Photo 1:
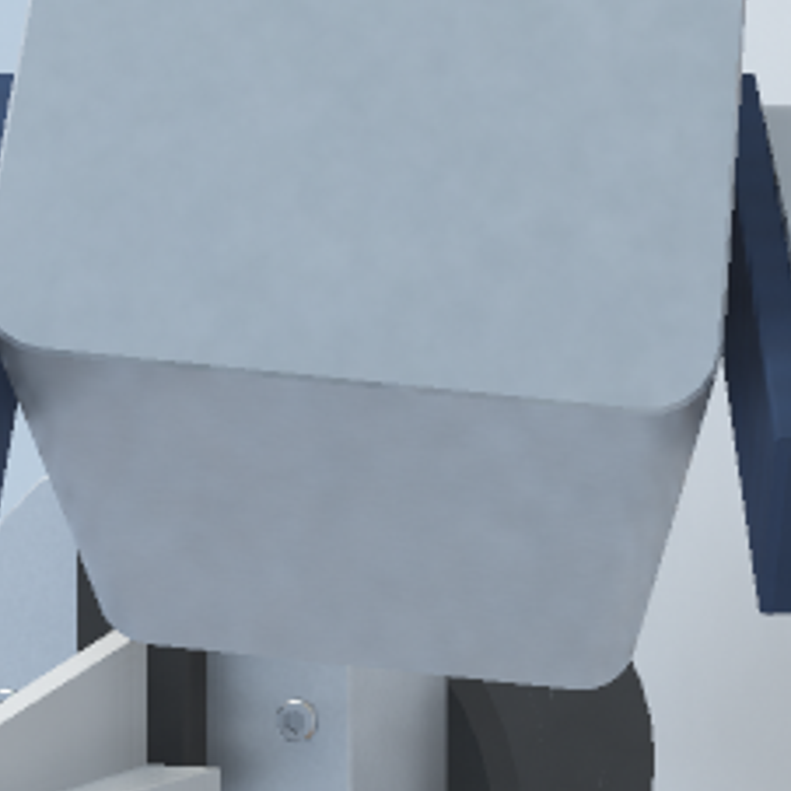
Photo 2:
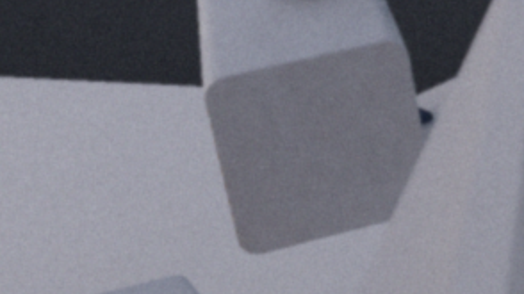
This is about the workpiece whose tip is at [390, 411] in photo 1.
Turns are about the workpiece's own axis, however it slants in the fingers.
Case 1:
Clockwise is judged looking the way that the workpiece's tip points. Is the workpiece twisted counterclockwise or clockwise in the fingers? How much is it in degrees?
Clockwise, 6.1 deg

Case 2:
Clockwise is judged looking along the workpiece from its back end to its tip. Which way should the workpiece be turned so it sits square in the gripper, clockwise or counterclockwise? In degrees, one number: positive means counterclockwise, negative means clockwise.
6.1

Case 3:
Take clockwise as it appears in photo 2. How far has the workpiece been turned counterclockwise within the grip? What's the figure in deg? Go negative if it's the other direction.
6.1

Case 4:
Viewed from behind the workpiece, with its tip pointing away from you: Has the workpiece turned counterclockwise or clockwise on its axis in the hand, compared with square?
Clockwise
